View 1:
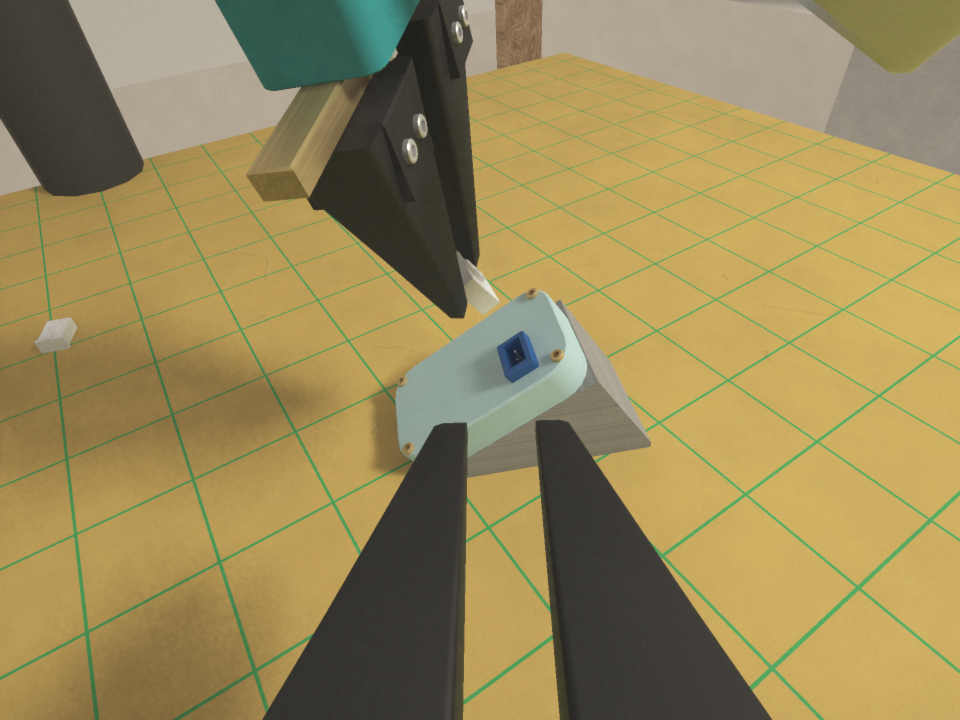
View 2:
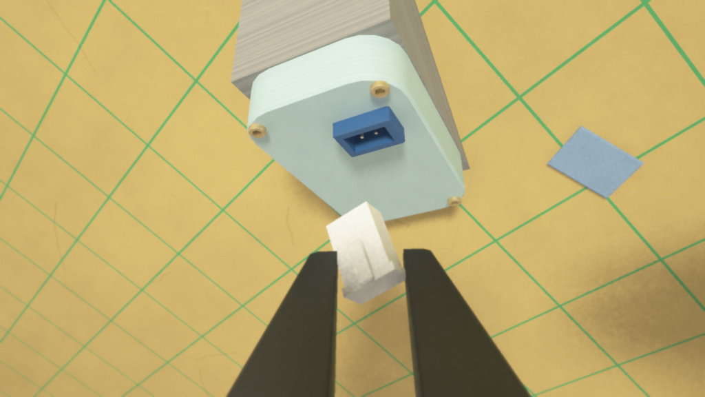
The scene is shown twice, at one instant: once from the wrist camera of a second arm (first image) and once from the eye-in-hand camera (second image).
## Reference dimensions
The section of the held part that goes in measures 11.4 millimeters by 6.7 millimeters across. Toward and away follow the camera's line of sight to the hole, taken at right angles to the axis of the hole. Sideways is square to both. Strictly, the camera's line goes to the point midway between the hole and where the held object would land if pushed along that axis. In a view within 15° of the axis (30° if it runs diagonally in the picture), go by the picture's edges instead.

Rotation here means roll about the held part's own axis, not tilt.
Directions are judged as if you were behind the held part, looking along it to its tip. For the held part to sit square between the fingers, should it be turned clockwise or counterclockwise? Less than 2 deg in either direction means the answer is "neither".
clockwise
